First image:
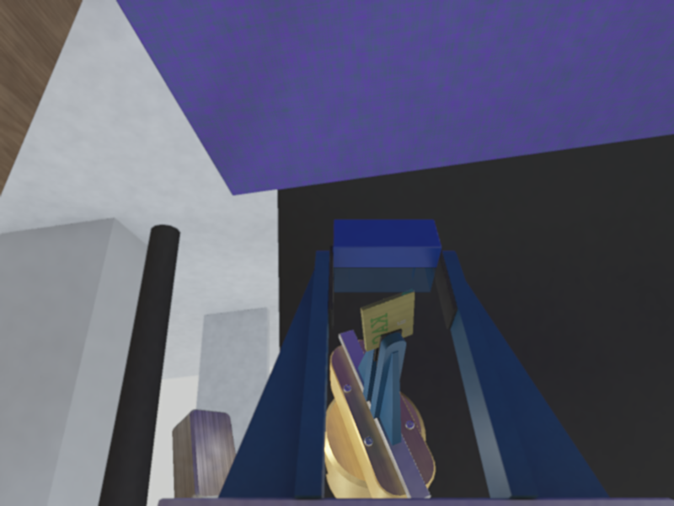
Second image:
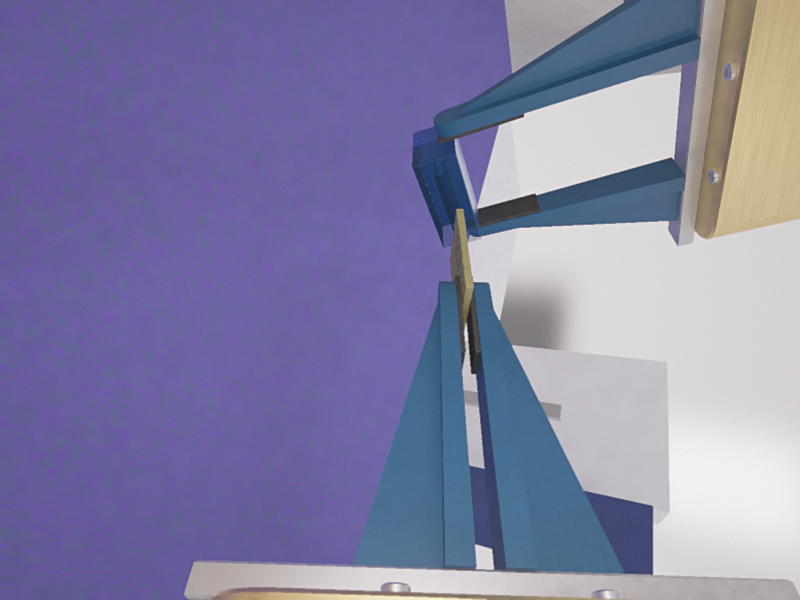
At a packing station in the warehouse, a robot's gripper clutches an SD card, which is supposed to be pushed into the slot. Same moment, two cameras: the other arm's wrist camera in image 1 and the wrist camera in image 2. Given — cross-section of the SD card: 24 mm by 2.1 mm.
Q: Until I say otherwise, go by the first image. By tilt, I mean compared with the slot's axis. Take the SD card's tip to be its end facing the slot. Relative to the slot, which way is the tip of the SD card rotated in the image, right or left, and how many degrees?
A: Left, 6 degrees

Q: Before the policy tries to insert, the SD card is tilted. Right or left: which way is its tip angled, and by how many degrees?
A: Left, 6 degrees

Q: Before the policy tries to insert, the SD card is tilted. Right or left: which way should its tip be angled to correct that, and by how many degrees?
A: Right, 6 degrees

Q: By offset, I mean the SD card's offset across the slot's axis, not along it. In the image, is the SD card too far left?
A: No

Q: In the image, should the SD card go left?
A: Yes
